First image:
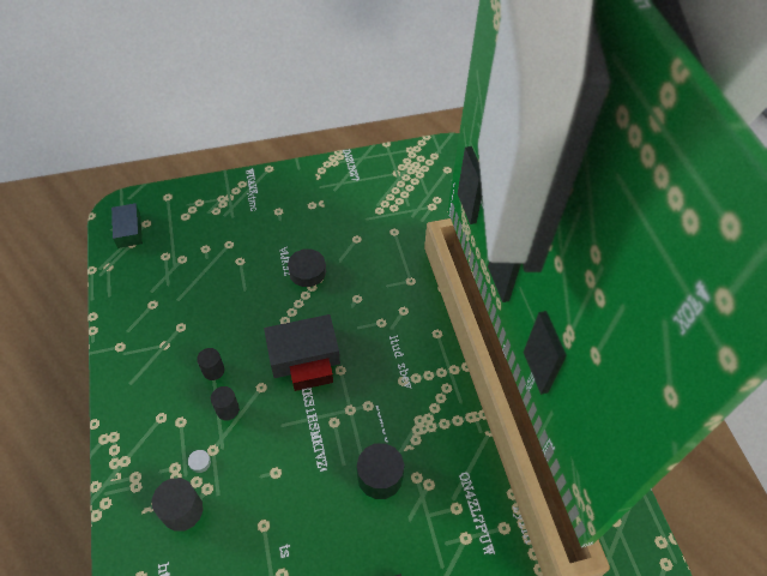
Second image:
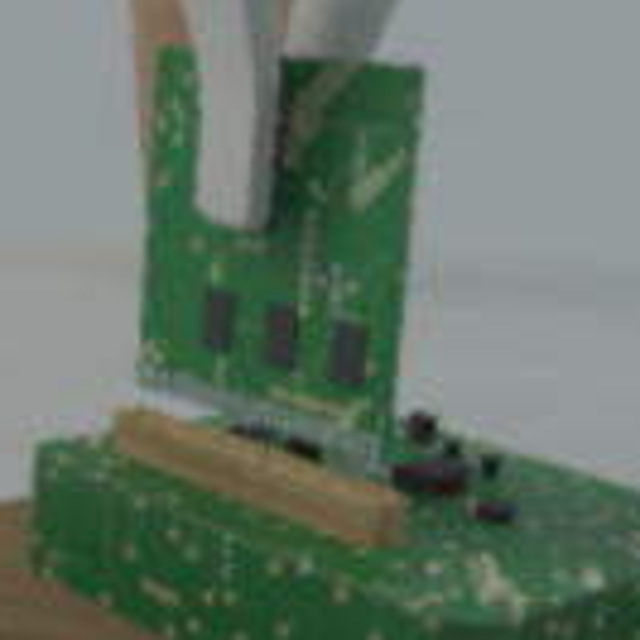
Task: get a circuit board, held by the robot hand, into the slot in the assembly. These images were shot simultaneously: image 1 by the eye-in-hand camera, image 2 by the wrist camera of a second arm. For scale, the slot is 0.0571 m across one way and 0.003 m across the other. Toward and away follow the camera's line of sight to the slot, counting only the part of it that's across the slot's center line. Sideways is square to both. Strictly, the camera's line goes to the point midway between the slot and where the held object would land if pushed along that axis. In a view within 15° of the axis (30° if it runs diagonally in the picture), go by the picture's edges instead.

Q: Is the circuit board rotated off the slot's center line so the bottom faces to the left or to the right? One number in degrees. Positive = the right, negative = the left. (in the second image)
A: 1
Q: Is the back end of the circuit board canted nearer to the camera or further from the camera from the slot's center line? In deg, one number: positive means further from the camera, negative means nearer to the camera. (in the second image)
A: 0
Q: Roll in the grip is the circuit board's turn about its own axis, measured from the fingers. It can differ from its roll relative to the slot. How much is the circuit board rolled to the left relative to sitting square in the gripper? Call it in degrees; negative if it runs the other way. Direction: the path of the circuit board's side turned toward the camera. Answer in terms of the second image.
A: -15
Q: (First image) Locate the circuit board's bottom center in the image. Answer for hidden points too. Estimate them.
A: x=509, y=353
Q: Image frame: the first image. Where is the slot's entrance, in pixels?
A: x=504, y=368
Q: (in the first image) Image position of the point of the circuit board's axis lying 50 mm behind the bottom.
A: x=610, y=68
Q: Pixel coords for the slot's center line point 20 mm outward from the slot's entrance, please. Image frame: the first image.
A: x=529, y=293
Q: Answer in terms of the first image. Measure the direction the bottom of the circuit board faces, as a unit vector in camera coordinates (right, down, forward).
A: [-0.02, 0.57, 0.82]
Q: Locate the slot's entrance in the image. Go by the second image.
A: x=250, y=450
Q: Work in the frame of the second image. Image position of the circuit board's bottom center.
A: x=253, y=421
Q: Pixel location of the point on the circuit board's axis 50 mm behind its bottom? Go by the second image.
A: x=277, y=100
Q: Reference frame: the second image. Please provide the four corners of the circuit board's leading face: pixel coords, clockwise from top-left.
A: x=139, y=386, x=147, y=385, x=385, y=463, x=378, y=464
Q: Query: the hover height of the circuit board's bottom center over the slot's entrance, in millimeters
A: 4.5 mm
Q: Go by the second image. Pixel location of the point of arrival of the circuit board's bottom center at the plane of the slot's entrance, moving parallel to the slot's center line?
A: x=250, y=449
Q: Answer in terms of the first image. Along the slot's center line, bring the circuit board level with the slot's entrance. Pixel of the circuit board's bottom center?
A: x=504, y=368
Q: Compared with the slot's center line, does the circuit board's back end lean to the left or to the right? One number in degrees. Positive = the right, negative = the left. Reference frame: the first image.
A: 1
